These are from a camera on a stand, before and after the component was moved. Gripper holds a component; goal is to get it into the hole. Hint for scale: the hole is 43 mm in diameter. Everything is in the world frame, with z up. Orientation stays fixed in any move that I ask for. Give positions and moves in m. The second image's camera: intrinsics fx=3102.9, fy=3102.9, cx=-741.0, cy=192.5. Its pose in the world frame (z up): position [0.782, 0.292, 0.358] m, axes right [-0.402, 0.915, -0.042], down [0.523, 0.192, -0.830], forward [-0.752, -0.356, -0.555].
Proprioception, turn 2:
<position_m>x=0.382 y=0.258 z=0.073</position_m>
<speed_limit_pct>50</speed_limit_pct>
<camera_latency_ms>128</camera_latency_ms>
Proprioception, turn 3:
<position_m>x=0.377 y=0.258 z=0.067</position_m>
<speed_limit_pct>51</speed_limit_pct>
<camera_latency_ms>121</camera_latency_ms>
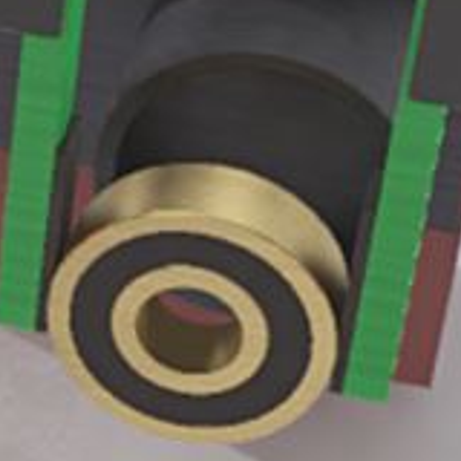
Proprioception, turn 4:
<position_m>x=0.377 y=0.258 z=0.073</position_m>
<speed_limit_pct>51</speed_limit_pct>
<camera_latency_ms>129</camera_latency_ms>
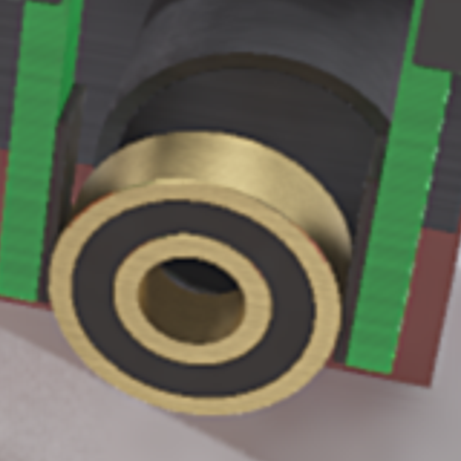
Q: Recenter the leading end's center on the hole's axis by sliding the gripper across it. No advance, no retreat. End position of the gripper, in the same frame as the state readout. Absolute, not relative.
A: x=0.377 y=0.262 z=0.073
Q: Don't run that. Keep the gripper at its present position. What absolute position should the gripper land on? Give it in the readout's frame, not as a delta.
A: x=0.377 y=0.258 z=0.073
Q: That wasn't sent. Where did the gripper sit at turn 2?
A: x=0.382 y=0.258 z=0.073
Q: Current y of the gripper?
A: 0.258 m
